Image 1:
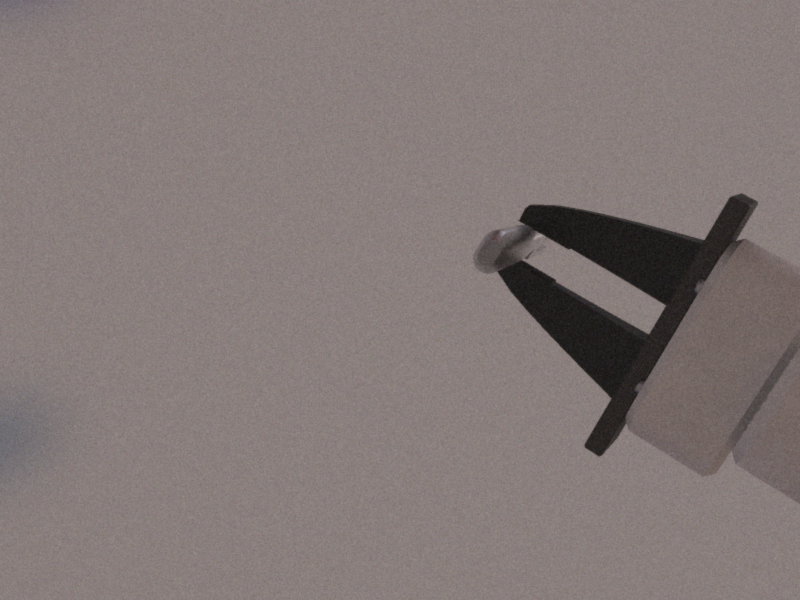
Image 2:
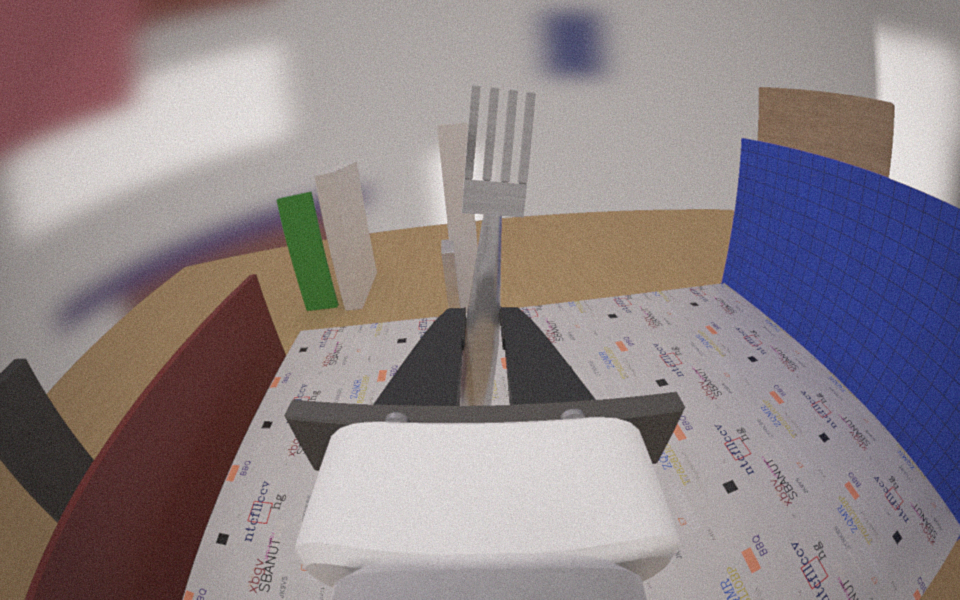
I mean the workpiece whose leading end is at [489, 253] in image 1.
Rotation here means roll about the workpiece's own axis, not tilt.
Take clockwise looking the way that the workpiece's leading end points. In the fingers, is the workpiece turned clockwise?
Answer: No

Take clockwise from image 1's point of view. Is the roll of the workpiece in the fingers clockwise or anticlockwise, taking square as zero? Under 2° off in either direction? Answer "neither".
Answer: Clockwise

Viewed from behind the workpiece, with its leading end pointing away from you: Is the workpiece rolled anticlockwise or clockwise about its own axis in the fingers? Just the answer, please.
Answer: Anticlockwise

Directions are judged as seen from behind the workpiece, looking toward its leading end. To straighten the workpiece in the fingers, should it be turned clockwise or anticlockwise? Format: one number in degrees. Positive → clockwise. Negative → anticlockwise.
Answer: 6
